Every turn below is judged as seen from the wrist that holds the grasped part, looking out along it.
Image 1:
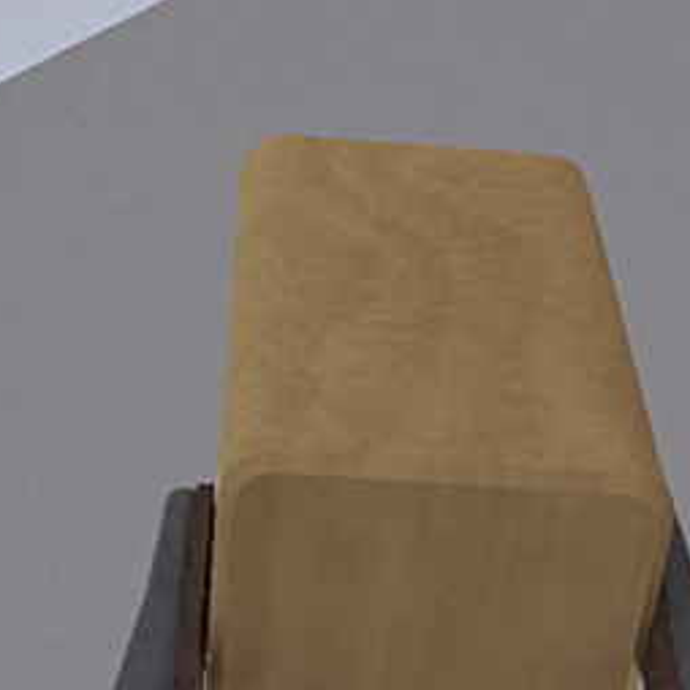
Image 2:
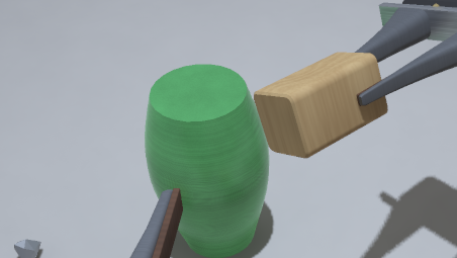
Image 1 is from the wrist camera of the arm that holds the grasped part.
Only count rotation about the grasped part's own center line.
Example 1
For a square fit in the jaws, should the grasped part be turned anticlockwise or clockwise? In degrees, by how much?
anticlockwise, 5 deg
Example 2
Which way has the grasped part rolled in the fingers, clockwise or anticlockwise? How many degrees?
clockwise, 5 deg
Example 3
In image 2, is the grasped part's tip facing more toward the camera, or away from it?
toward
